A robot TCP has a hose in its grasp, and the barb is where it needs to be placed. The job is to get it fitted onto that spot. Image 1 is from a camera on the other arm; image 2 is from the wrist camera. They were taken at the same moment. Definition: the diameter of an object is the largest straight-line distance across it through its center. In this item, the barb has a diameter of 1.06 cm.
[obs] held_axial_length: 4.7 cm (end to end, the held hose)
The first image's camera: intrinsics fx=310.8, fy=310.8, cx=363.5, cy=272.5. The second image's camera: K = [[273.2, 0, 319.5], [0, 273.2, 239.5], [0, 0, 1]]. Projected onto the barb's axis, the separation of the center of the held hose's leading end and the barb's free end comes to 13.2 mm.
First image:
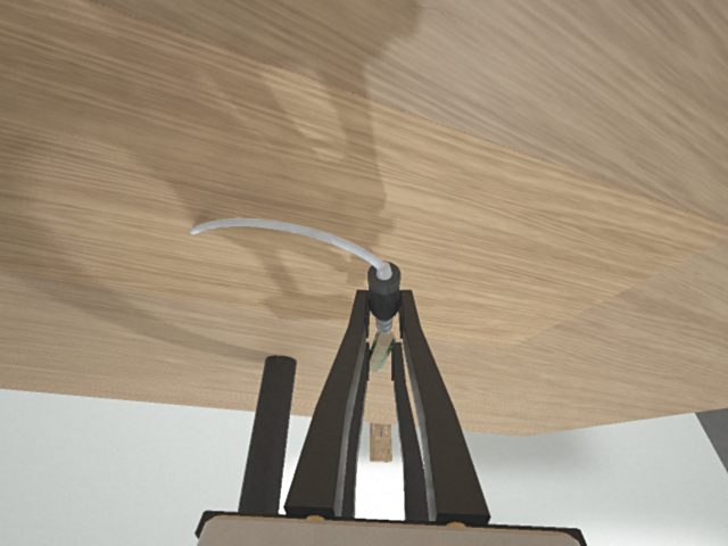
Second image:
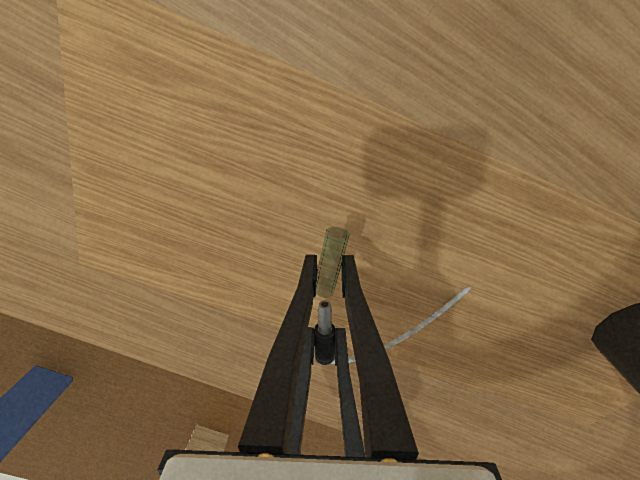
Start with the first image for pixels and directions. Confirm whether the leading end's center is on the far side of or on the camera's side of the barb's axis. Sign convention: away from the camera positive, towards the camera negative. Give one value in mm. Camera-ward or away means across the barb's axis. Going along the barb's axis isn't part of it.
-0.2
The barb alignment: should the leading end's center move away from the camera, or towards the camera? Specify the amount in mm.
away, 0.2 mm
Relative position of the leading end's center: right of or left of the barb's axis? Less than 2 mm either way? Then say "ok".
ok
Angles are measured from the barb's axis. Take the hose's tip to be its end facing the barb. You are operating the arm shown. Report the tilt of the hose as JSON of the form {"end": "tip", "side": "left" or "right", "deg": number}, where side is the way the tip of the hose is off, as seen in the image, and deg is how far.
{"end": "tip", "side": "right", "deg": 10.3}
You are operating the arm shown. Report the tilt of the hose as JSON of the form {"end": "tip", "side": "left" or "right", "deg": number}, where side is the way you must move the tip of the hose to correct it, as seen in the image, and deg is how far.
{"end": "tip", "side": "left", "deg": 10.3}
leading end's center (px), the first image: [385, 337]
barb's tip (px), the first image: [384, 328]
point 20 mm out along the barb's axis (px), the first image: [384, 342]
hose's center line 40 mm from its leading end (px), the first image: [376, 360]
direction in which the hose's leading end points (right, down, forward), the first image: [0.13, -0.60, -0.79]
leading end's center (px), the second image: [323, 290]
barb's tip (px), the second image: [324, 304]
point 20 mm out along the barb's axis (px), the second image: [324, 282]
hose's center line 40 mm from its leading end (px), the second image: [335, 242]
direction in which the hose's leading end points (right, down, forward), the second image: [-0.17, 0.82, 0.54]
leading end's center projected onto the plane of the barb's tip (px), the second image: [323, 304]
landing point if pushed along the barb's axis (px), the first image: [385, 329]
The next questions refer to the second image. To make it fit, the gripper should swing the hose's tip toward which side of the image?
Right
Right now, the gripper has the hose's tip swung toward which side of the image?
Left
